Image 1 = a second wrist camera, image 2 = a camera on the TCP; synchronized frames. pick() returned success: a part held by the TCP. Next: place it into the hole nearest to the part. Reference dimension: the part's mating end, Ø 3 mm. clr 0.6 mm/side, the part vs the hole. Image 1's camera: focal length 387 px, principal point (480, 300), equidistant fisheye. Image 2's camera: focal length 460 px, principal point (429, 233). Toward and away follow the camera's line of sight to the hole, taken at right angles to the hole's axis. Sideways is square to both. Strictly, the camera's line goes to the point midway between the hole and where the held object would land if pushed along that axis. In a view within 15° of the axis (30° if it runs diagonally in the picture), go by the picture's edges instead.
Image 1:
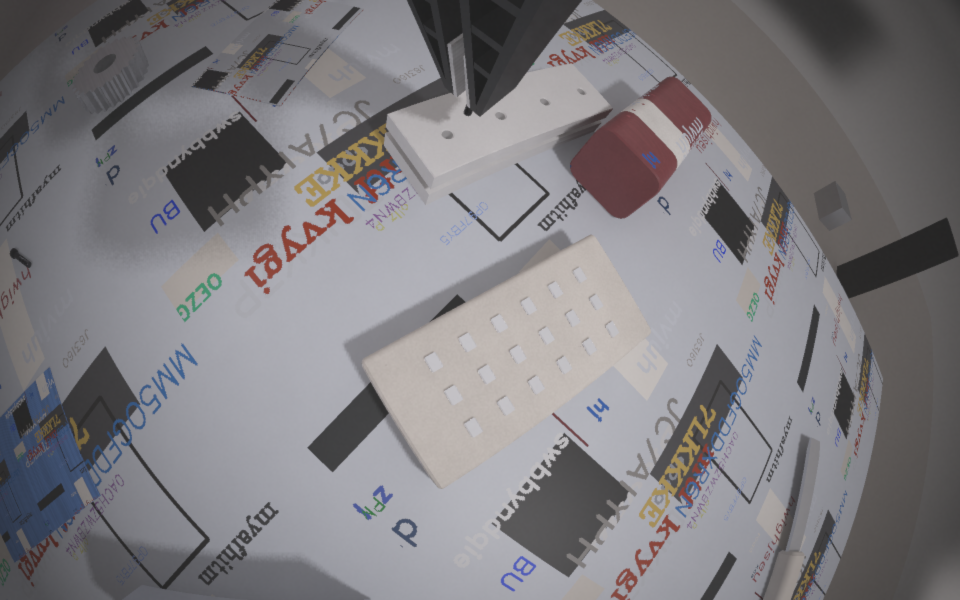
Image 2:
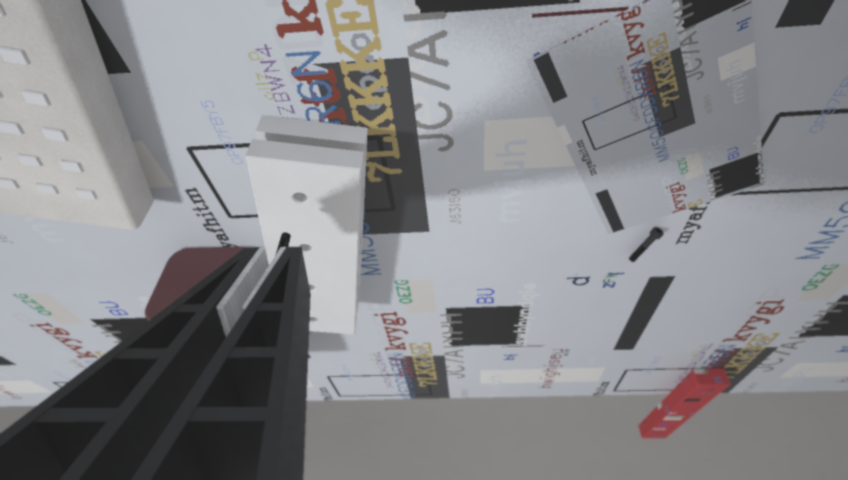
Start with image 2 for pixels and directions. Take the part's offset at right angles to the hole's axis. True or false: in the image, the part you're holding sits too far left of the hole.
True

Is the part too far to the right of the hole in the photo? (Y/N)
N

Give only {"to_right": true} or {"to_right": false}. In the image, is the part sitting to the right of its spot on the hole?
{"to_right": false}

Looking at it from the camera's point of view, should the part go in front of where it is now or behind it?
front
